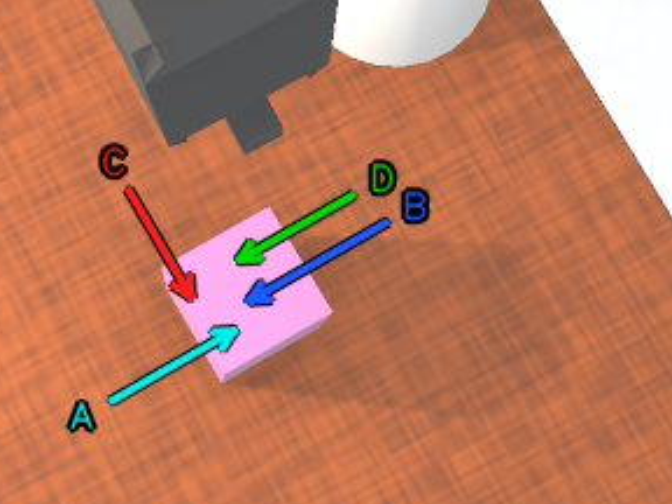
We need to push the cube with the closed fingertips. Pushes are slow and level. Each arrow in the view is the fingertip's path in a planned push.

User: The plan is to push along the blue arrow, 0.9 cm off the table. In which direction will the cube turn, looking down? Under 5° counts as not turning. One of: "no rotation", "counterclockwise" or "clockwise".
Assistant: no rotation
